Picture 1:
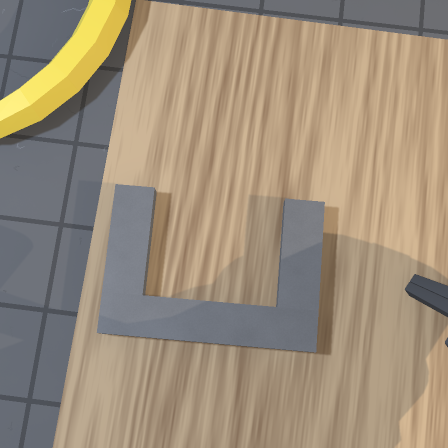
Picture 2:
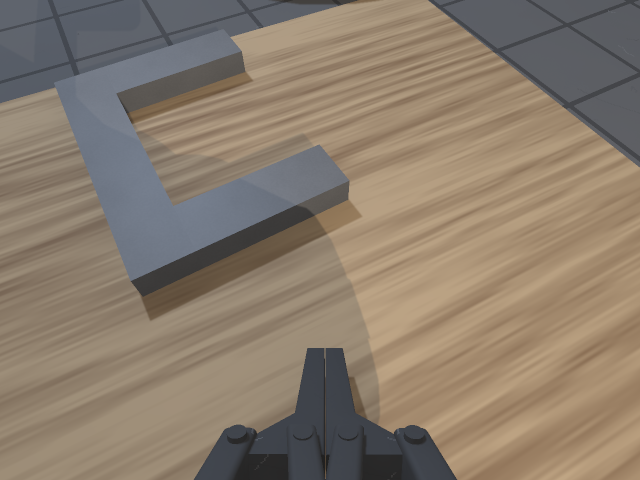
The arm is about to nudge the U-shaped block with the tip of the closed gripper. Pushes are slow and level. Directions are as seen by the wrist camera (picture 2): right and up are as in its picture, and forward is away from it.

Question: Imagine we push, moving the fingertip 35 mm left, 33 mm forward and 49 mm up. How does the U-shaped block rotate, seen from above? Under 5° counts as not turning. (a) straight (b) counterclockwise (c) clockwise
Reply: a

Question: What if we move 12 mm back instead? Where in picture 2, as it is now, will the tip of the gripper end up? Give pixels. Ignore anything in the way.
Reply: [325, 371]

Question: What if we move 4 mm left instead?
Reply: [312, 360]

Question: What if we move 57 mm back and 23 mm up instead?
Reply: [328, 321]
